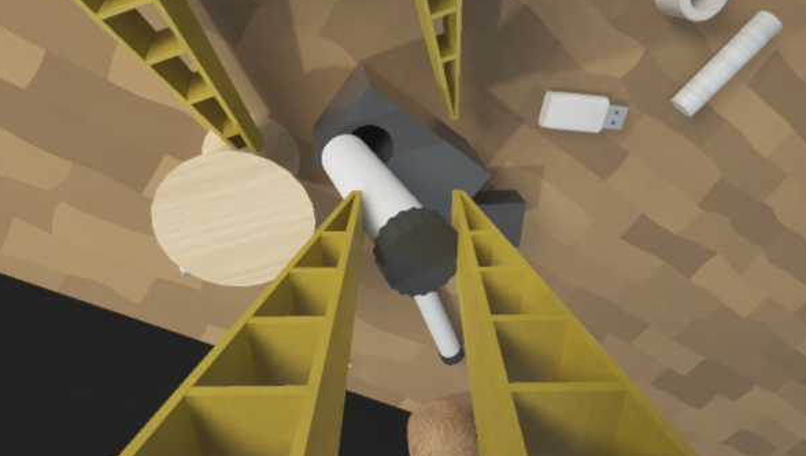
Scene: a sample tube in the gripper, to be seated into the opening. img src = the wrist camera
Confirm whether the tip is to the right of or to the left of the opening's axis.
left
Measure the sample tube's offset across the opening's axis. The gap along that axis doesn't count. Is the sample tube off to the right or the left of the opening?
It's off to the left.
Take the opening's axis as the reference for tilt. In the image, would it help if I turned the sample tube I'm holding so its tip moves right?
Yes
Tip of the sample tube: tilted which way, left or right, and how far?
12° to the left
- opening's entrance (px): (369, 148)
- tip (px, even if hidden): (344, 156)
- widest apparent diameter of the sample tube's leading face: 42 px
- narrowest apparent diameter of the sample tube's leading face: 39 px
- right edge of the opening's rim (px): (393, 143)
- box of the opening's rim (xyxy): [345, 124, 393, 170]
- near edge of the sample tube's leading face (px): (340, 137)
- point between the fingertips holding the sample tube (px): (407, 214)
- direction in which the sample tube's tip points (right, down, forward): [-0.38, -0.44, 0.81]
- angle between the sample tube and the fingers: 21°
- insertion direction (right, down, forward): [-0.18, -0.49, 0.85]
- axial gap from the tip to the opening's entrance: 6.6 mm
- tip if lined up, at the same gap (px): (371, 154)
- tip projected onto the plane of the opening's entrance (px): (343, 150)
